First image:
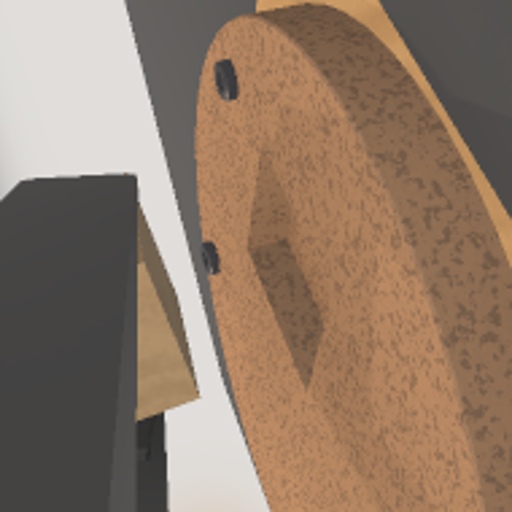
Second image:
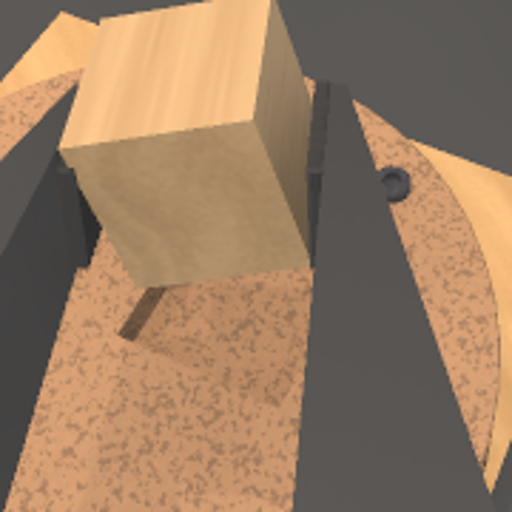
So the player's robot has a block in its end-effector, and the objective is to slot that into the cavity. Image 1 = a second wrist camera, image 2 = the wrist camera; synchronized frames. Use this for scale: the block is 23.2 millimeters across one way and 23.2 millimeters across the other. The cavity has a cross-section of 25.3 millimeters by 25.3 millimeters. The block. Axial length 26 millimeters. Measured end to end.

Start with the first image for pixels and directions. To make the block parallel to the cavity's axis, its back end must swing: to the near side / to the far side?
Near side
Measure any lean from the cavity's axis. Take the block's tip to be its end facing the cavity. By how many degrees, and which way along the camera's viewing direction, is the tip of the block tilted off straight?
15° toward the camera
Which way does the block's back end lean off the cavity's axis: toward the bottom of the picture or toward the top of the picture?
Down
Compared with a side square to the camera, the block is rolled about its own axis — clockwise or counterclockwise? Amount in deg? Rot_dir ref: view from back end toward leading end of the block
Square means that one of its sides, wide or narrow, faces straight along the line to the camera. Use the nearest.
34° clockwise
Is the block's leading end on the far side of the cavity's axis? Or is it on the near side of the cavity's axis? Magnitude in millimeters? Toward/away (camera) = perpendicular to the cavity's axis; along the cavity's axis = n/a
3 mm to the far side
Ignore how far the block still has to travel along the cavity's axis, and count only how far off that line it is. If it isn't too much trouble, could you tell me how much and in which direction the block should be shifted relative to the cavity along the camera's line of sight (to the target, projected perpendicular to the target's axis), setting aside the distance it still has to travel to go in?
3 mm toward the camera
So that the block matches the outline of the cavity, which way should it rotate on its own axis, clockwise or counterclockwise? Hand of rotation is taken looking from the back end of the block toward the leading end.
Clockwise
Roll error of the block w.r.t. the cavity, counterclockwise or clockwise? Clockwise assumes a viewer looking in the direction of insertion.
Counterclockwise
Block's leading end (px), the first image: [162, 281]
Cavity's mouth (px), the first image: [284, 269]
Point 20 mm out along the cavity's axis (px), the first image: [143, 305]
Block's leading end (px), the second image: [235, 207]
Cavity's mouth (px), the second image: [241, 293]
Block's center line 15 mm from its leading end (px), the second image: [200, 129]
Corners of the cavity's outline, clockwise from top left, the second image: [208, 192], [359, 253], [278, 408], [116, 335]
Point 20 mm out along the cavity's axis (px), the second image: [227, 217]
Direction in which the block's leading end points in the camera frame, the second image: [0.22, 0.77, 0.60]
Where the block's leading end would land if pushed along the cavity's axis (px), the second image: [245, 268]
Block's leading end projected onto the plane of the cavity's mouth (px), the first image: [274, 253]
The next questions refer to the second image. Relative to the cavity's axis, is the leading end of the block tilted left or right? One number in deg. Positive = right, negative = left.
+10
